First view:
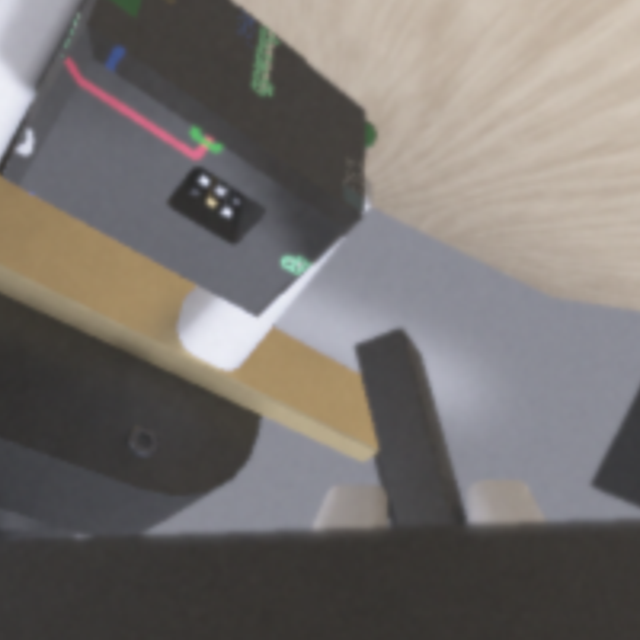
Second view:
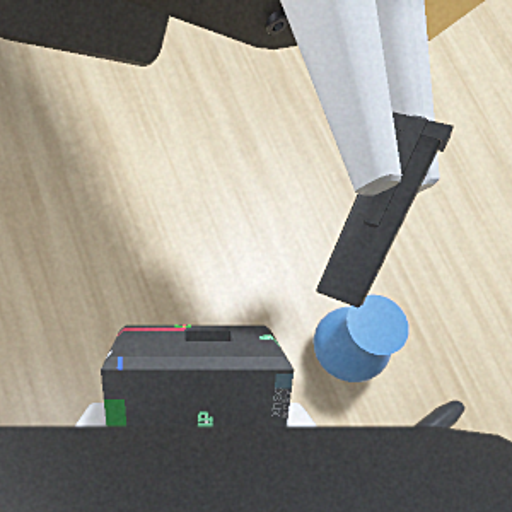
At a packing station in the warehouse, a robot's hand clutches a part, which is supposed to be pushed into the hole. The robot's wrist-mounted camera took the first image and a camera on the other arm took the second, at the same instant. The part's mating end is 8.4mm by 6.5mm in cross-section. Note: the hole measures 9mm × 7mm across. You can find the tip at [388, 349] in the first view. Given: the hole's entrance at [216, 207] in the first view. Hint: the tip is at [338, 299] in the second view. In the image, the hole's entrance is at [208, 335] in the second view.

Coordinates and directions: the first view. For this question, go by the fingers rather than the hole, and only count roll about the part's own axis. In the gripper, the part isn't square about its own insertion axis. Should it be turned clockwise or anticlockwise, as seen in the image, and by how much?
clockwise, 17°
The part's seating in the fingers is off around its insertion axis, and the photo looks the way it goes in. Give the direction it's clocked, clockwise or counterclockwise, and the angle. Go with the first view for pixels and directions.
counterclockwise, 17°
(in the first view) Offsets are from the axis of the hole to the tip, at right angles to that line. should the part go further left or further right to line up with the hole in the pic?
further left
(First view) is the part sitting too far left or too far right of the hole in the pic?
too far right
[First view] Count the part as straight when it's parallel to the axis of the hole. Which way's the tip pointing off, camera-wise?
Toward the camera.
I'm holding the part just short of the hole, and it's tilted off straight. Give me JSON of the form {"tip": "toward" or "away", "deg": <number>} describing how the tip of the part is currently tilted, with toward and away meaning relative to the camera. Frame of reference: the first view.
{"tip": "toward", "deg": 9}
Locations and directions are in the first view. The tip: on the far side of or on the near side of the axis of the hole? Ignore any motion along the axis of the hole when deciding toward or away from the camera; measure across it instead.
Far side
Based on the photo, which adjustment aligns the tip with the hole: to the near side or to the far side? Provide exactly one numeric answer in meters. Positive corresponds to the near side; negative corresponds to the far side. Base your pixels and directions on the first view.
0.0124
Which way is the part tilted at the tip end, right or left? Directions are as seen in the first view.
Left
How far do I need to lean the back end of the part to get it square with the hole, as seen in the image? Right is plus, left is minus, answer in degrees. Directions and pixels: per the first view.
-14°
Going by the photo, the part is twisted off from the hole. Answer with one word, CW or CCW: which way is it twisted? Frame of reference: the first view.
CW
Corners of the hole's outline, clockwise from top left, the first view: [195, 162], [269, 210], [234, 247], [163, 204]
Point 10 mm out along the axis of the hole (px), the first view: [204, 271]
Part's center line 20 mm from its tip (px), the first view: [427, 499]
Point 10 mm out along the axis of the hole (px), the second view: [209, 282]
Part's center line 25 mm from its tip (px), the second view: [407, 149]
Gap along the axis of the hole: 0.0068 m
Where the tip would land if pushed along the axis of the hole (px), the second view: [333, 334]
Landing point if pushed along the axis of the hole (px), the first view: [388, 308]
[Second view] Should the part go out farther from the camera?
No
